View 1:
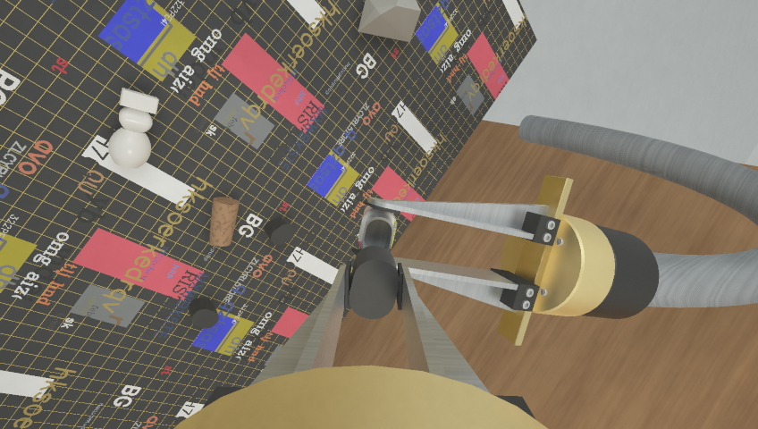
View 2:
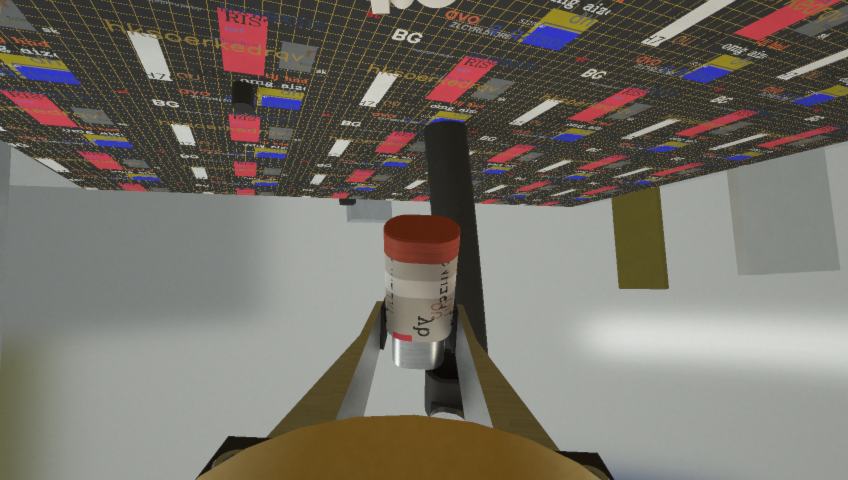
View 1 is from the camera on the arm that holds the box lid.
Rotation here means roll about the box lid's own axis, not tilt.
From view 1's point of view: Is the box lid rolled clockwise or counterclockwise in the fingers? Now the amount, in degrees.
Clockwise, 10.7 deg
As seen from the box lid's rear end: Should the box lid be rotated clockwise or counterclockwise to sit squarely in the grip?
Counterclockwise
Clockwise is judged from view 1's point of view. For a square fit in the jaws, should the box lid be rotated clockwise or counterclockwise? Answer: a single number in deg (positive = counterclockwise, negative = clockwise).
10.7
